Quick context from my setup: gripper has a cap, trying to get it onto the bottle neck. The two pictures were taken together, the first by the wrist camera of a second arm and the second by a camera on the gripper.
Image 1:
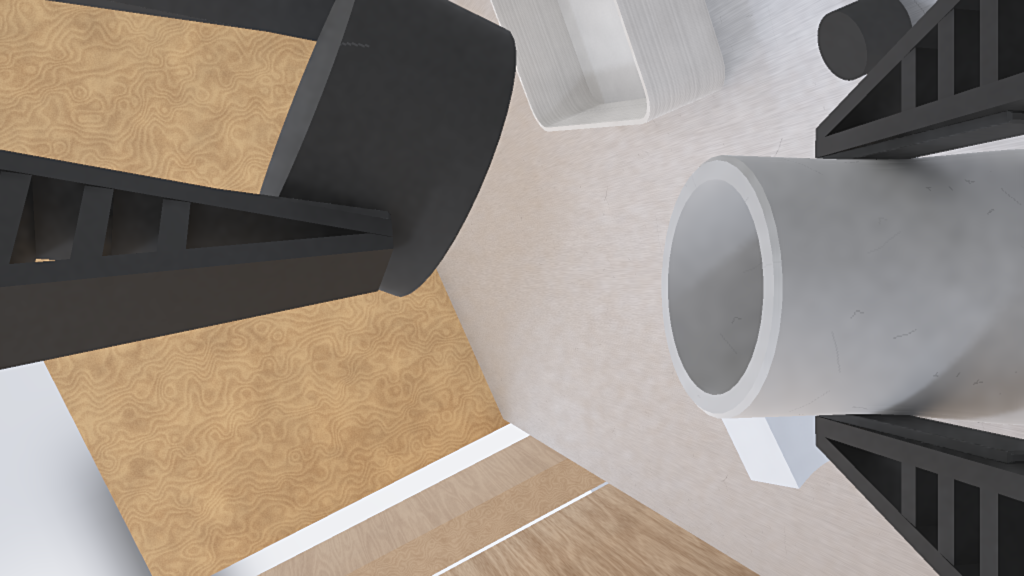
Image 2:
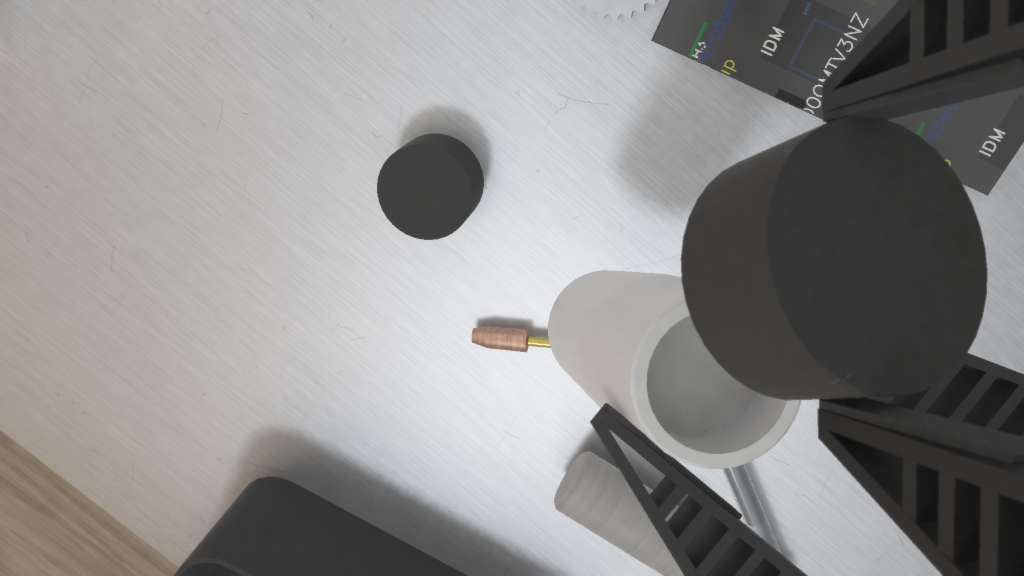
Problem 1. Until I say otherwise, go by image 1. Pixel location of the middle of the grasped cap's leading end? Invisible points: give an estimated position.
(448, 163)
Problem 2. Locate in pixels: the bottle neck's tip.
(710, 287)
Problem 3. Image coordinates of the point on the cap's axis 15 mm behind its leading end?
(339, 116)
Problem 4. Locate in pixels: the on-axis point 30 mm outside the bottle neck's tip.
(473, 286)
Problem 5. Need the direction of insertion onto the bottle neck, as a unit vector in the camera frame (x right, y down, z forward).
[0.97, 0.00, 0.24]
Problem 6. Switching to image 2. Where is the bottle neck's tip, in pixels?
(718, 381)
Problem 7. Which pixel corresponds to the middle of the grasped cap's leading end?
(785, 276)
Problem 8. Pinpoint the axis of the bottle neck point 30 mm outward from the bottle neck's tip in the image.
(775, 407)
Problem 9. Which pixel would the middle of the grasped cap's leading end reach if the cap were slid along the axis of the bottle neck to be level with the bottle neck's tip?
(724, 273)
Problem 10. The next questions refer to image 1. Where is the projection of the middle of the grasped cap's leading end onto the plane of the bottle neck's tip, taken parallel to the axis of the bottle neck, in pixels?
(672, 171)
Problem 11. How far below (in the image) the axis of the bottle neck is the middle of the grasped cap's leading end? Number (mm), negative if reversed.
-15.0
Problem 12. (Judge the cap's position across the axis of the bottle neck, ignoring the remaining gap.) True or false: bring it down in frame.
True
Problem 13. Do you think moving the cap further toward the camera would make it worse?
No
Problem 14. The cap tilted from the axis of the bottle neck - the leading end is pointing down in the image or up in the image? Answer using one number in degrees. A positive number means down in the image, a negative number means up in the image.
20
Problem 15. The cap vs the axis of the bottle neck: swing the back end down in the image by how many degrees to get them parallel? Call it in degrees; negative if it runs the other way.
20
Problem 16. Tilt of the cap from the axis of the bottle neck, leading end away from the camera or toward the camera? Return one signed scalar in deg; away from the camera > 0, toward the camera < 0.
7
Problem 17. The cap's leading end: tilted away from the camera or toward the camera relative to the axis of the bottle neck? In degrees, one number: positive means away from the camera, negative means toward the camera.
7
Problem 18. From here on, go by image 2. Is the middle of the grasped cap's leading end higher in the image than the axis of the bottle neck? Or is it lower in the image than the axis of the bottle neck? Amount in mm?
higher, 19.5 mm
